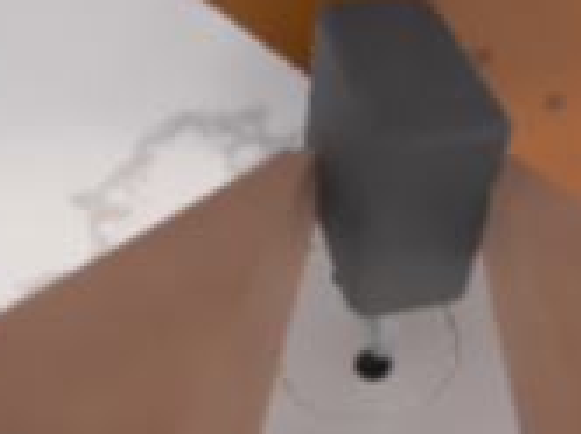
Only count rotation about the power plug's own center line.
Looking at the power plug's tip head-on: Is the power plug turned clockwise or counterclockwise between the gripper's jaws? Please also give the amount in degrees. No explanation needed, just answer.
Clockwise, 19.6°
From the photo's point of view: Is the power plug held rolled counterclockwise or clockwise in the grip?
Counterclockwise
